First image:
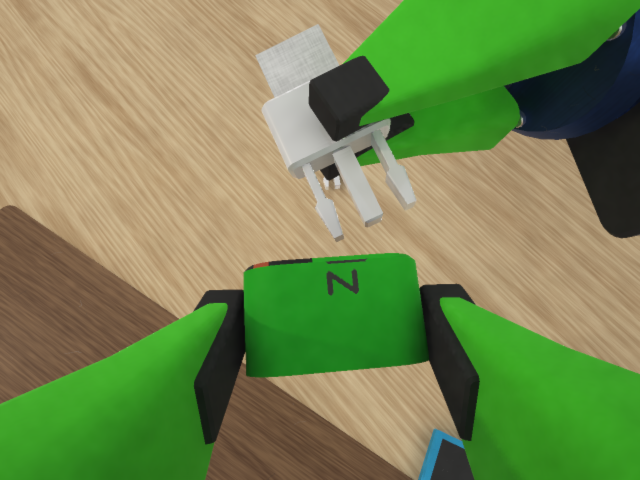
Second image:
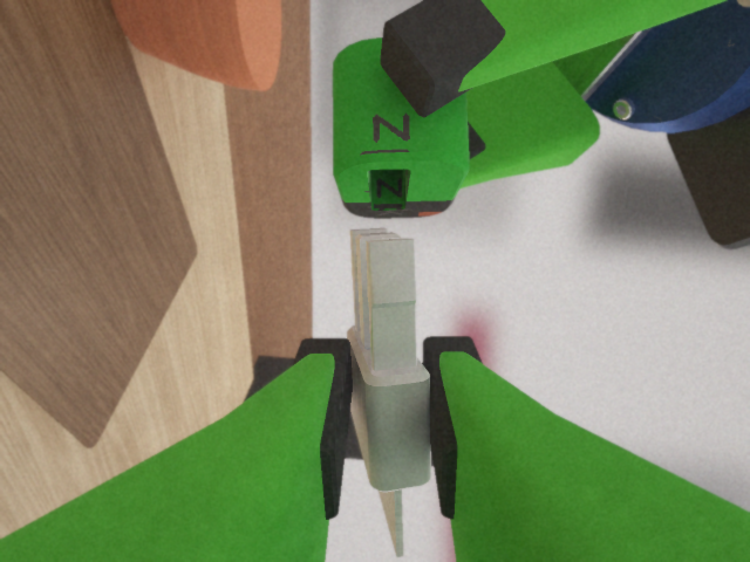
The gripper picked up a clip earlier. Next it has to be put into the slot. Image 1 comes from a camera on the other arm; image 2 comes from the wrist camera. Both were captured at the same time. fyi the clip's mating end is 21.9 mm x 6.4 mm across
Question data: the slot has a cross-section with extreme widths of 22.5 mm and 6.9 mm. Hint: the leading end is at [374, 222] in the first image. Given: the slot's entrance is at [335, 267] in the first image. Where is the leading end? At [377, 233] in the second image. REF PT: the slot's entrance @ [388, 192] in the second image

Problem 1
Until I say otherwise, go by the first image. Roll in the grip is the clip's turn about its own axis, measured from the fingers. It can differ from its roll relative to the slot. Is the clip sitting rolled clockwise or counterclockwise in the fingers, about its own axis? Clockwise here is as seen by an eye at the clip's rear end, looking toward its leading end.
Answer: clockwise
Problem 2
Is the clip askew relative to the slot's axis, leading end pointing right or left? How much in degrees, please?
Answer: right, 19°
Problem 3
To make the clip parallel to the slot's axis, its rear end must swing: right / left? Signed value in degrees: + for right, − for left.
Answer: 19
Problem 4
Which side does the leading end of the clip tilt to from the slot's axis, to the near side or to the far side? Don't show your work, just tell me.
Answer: far side
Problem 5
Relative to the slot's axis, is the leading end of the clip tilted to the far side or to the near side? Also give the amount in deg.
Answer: far side, 4°
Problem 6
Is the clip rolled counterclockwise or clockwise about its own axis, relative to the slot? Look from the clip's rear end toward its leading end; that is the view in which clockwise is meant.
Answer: clockwise
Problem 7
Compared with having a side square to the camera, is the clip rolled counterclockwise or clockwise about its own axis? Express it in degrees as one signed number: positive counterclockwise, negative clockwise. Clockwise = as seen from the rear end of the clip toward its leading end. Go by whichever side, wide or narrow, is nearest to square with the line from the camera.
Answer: 6
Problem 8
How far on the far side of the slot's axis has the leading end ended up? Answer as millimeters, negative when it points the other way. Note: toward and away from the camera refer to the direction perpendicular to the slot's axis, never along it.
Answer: 4
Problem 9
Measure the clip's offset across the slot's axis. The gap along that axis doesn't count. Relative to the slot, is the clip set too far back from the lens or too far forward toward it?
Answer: Too far back from the lens, 4 mm.
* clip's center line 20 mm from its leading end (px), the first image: [338, 147]
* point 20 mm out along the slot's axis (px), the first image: [327, 180]
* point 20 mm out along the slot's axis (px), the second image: [390, 302]
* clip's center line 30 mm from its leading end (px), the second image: [384, 409]
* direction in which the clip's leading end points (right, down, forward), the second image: [-0.04, -0.98, -0.21]
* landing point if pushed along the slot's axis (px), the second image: [376, 172]
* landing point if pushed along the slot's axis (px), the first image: [380, 265]
